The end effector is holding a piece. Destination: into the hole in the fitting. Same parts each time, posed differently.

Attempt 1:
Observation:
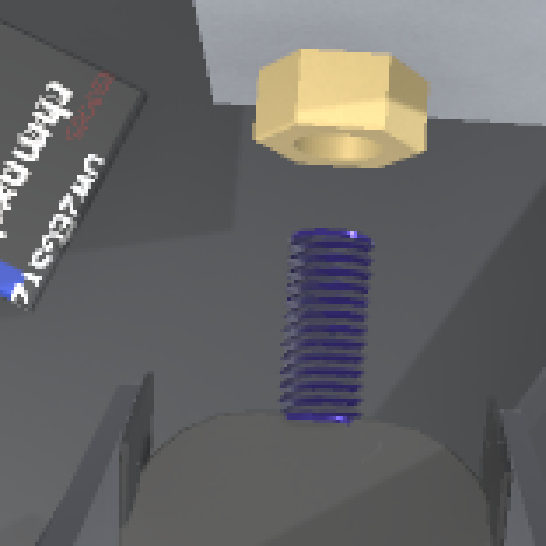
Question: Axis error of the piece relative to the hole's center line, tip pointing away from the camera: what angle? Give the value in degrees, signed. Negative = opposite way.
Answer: 0.0

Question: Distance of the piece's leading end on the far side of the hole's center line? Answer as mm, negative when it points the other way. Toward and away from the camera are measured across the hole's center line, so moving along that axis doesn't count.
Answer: 0

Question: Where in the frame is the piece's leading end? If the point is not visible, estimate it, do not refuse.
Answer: (331, 237)

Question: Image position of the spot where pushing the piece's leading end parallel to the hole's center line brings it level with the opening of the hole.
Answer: (338, 147)

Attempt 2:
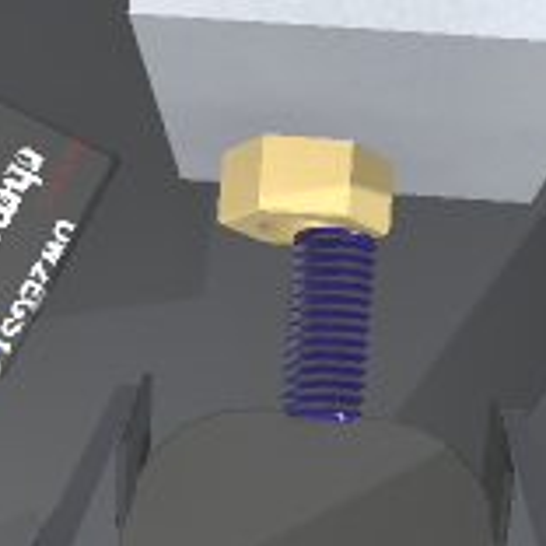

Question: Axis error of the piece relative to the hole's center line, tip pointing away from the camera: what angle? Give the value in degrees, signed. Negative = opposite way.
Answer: 2.2

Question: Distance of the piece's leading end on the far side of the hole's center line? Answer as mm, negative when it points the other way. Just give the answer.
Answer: 0

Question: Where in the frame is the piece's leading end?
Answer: (335, 237)

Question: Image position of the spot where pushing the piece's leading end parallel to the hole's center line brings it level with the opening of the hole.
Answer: (335, 232)

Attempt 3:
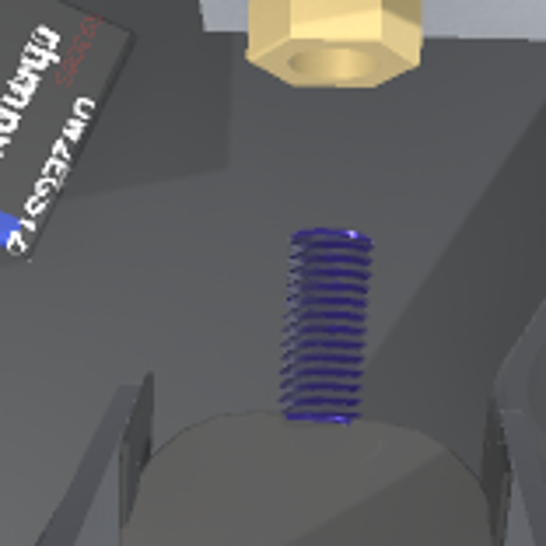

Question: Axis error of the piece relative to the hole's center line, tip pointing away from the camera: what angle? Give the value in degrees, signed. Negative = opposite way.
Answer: 0.0

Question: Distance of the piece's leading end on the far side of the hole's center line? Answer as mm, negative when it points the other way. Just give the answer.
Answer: 3

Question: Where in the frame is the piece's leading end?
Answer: (331, 237)

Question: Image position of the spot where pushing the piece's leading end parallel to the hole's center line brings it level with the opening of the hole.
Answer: (336, 73)

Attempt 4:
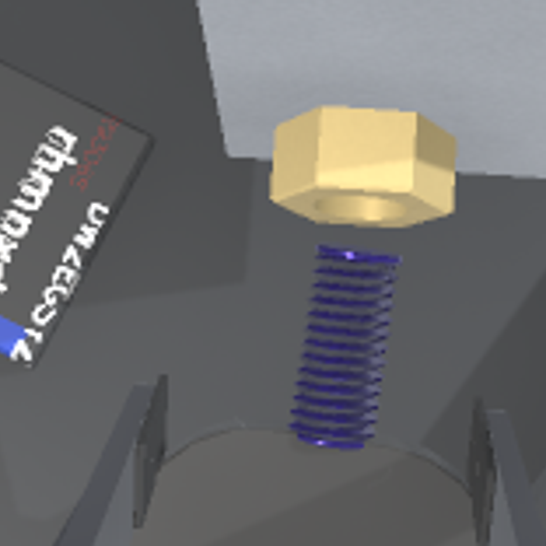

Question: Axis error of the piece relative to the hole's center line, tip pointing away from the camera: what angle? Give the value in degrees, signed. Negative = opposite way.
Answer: -16.5

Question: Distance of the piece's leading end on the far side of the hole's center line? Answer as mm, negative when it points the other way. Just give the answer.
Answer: 4

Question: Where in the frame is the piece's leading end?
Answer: (359, 249)

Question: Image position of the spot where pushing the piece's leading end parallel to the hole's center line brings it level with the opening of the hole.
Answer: (361, 216)

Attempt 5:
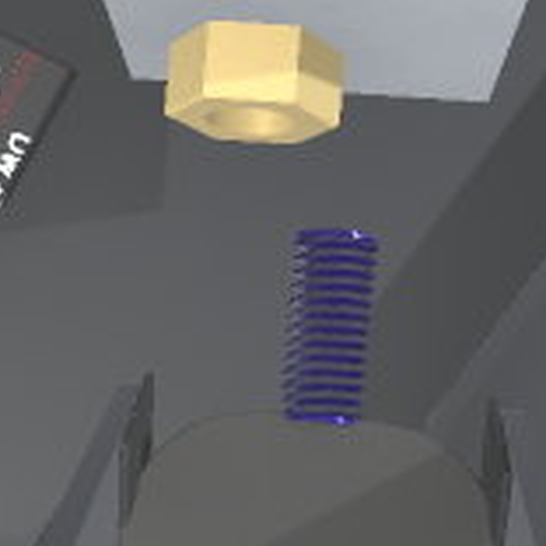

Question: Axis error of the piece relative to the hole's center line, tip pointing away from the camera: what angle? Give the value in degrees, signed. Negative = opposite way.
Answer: 0.0

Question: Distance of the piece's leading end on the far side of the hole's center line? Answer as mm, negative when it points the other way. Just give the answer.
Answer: 4

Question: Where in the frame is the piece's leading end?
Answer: (336, 237)

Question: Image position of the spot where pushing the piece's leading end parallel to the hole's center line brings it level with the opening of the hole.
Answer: (343, 138)

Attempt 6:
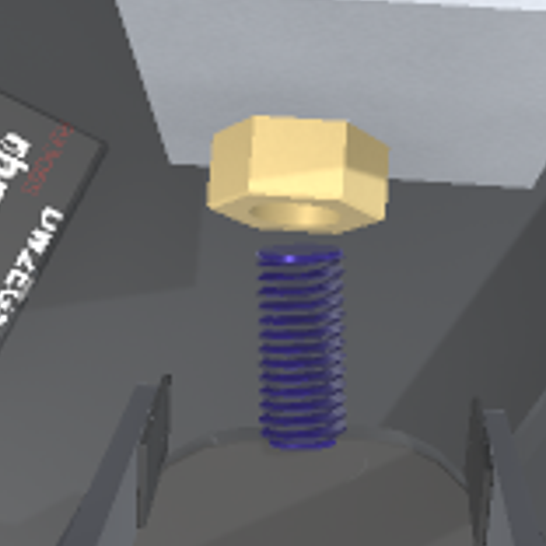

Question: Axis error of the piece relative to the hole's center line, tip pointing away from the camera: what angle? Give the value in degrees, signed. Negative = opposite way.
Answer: -19.6

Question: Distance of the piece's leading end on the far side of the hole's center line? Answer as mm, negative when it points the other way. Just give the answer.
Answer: -1

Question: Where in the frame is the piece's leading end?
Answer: (299, 249)

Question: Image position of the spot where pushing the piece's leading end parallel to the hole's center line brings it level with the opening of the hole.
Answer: (302, 213)

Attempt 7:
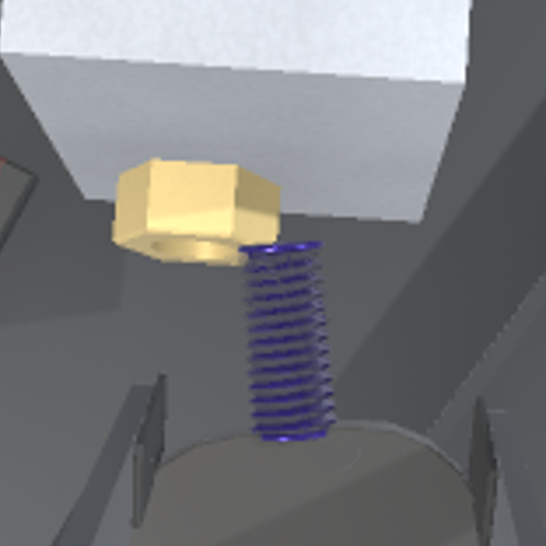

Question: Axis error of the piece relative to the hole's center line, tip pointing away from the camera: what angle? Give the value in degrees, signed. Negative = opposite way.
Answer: -13.6

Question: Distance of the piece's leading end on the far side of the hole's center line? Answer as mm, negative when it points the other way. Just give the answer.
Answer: -15

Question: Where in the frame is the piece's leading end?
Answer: (280, 243)

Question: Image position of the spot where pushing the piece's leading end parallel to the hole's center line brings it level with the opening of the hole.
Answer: (281, 230)

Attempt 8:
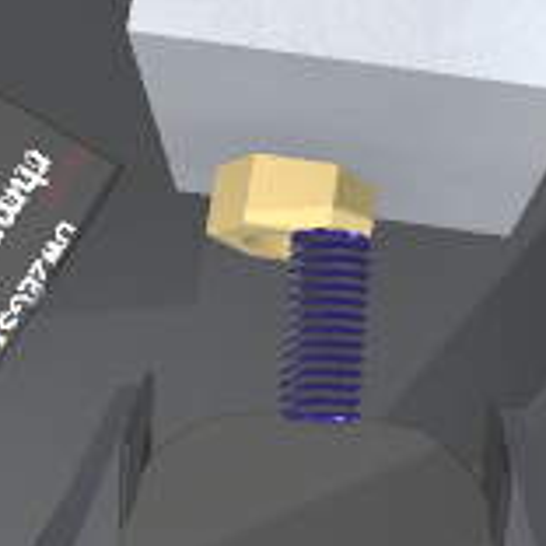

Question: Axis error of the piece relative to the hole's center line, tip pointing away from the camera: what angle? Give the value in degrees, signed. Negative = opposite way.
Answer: -0.7

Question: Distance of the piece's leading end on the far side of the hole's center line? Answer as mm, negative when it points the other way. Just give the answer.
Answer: -10

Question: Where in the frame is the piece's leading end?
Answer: (331, 237)

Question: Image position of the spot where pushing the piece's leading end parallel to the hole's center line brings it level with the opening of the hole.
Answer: (332, 233)
